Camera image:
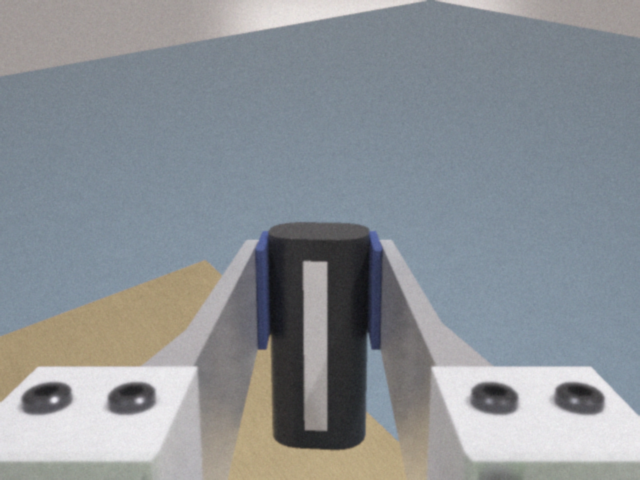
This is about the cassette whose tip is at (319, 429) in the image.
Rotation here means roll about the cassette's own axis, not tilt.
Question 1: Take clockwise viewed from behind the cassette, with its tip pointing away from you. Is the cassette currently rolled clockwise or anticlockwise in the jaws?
clockwise
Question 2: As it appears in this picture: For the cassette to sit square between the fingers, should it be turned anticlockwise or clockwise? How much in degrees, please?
anticlockwise, 5.0°
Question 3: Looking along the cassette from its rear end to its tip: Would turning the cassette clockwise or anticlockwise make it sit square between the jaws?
anticlockwise
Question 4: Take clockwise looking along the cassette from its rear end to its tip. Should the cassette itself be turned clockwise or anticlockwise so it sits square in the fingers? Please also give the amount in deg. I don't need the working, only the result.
anticlockwise, 5.0°
